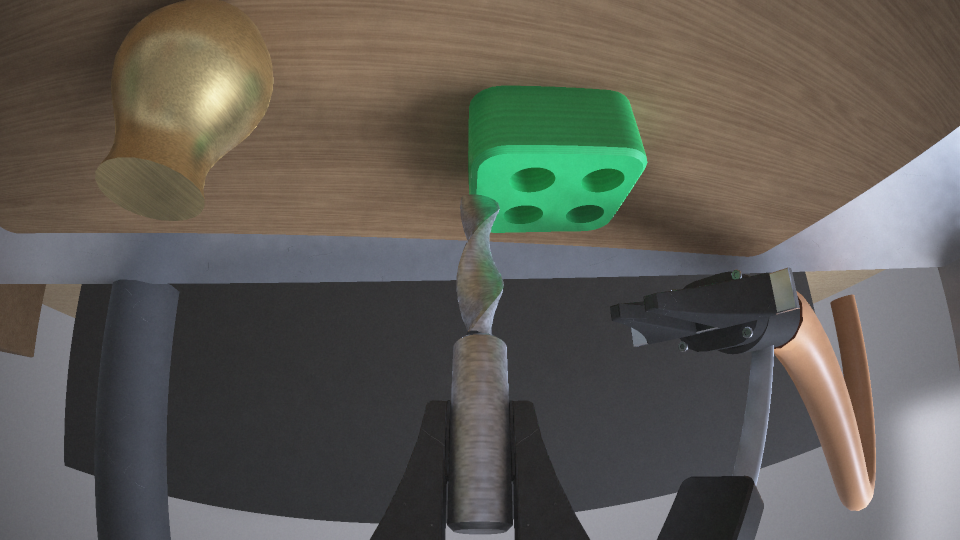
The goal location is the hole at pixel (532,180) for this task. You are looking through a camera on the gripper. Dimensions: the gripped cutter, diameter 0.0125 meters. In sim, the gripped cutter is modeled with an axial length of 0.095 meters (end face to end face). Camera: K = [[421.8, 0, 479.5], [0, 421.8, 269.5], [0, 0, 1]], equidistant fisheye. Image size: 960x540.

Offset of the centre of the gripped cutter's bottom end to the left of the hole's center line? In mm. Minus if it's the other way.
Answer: 17.1

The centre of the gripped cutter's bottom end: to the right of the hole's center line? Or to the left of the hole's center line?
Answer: Left

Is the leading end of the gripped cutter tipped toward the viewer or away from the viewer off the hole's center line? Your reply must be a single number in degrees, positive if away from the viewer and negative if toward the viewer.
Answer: 22

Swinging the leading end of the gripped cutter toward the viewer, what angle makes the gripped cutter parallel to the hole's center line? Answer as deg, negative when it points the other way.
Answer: 22

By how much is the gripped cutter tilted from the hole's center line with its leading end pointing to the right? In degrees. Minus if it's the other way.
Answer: 0

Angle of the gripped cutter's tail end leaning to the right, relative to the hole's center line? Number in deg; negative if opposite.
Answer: 0

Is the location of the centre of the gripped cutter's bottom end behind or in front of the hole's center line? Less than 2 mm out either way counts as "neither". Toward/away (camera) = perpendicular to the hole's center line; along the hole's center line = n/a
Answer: Behind
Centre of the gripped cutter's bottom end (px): [480, 201]
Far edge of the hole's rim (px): [532, 192]
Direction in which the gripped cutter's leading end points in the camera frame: [0.00, -0.74, 0.67]
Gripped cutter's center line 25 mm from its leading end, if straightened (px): [483, 276]
